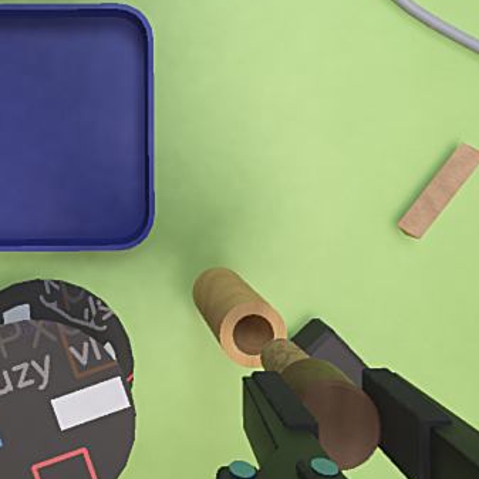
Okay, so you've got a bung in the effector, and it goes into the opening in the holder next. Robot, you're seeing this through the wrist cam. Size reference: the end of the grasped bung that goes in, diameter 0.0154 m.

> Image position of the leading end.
[281, 358]
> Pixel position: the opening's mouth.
[253, 334]
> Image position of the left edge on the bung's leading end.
[260, 358]
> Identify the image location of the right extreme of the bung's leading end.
[302, 359]
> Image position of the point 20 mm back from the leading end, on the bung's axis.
[300, 382]
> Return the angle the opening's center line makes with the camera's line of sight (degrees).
28
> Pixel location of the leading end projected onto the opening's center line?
[278, 365]
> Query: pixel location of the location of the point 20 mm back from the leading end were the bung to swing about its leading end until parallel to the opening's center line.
[307, 389]
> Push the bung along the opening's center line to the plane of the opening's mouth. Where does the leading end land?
[255, 329]
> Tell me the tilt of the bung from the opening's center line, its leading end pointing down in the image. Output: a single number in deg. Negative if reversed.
5
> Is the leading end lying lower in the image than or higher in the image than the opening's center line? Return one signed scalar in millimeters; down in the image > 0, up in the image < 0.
-2.2
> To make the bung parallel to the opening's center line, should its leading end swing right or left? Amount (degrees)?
6° left
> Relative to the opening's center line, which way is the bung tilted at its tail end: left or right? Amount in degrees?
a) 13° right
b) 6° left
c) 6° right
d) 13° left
b
